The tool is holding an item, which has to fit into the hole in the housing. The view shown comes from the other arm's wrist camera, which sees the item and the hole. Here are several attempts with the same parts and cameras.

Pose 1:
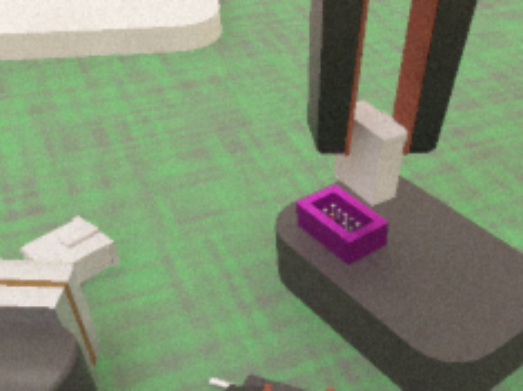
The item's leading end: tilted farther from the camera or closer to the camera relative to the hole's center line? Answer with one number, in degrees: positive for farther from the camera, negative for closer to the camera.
-1.5

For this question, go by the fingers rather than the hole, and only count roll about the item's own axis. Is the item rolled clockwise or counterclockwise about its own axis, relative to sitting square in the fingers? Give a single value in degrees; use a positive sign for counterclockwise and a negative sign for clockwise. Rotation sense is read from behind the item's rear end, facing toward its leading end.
25.6

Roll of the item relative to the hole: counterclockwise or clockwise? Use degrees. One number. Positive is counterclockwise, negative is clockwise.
-2.6
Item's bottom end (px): [363, 186]
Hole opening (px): [341, 211]
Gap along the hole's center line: 6.2 mm

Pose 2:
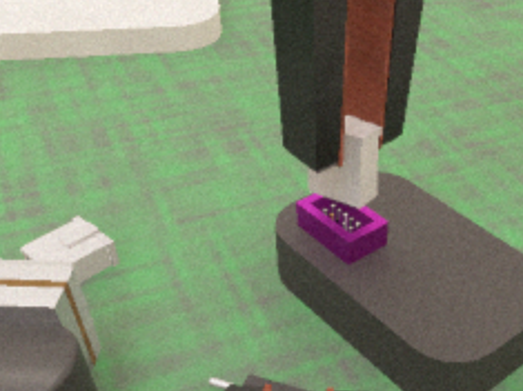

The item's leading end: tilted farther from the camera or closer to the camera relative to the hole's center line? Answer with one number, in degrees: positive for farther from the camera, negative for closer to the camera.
-5.7

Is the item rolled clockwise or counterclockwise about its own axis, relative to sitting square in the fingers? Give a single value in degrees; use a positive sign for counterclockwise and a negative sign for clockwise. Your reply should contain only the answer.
15.2

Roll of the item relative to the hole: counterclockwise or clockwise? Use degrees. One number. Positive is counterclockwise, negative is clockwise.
15.1
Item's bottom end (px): [342, 194]
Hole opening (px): [341, 211]
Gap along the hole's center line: 5.4 mm

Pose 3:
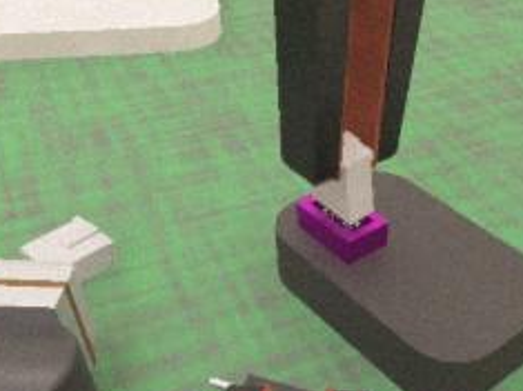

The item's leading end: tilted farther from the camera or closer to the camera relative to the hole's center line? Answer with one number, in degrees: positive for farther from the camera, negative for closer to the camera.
5.5

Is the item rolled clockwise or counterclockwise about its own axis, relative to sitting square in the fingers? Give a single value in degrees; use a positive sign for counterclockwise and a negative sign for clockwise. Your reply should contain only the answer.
0.1

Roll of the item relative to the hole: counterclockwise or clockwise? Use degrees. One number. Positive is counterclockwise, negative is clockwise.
0.0
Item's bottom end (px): [342, 203]
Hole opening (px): [341, 211]
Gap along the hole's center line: 2.5 mm
